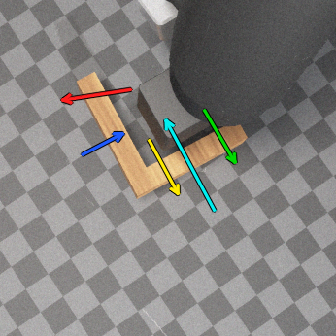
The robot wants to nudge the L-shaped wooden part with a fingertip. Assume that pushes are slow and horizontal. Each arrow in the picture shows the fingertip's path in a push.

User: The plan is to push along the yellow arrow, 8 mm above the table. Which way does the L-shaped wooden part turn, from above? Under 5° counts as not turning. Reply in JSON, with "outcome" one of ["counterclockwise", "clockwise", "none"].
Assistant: {"outcome": "none"}
